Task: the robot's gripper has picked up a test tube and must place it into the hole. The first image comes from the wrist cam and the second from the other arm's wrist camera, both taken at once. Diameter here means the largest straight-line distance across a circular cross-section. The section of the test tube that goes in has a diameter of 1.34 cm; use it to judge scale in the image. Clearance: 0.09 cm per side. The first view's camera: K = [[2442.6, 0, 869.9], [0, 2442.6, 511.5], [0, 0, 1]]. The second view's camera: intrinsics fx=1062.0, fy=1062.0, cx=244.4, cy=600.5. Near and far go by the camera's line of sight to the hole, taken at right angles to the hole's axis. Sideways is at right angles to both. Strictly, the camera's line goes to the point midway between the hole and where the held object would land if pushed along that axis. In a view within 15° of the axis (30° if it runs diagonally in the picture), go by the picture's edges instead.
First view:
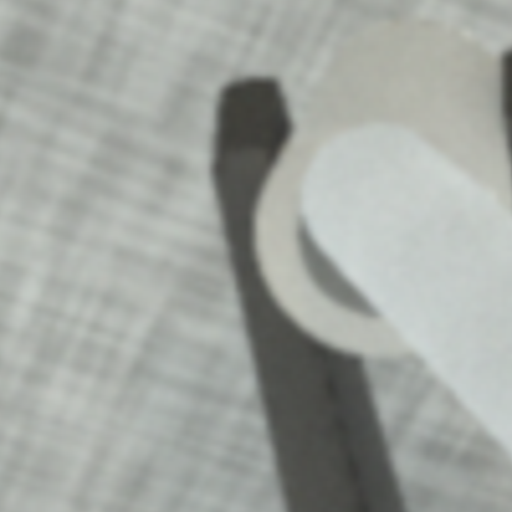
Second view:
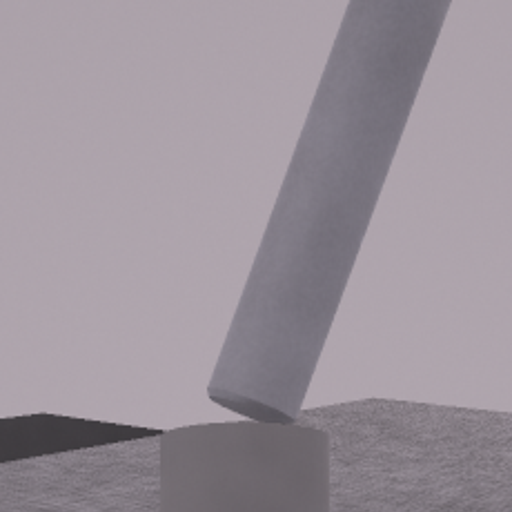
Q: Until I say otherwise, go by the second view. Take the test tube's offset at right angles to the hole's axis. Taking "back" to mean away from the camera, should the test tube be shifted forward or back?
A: forward

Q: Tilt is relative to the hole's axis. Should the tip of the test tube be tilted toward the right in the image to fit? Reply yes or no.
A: yes

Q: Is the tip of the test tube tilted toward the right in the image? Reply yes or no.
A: no

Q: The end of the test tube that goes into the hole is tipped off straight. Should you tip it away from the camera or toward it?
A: toward

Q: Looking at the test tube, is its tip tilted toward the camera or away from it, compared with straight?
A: away
